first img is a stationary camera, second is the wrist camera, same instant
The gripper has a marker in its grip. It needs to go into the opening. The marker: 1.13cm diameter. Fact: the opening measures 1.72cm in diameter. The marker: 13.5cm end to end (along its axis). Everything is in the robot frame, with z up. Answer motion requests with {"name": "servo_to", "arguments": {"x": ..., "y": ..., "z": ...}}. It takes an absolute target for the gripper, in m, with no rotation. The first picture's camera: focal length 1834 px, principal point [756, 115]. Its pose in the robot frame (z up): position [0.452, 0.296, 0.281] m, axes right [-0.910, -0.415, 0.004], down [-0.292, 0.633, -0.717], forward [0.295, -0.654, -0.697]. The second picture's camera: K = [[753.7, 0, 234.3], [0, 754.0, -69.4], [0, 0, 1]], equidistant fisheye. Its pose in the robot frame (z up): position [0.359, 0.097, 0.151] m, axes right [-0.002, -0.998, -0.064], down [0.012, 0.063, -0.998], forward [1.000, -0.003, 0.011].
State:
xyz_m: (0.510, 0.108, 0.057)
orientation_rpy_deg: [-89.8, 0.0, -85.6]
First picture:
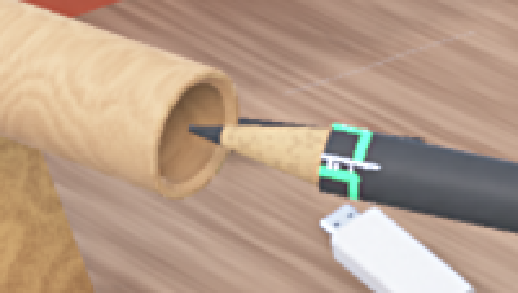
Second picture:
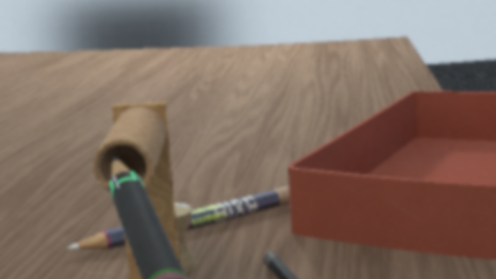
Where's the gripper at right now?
(0.510, 0.108, 0.057)
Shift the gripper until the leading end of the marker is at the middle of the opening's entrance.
{"name": "servo_to", "arguments": {"x": 0.511, "y": 0.106, "z": 0.053}}
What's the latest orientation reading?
[-89.8, 0.0, -85.6]
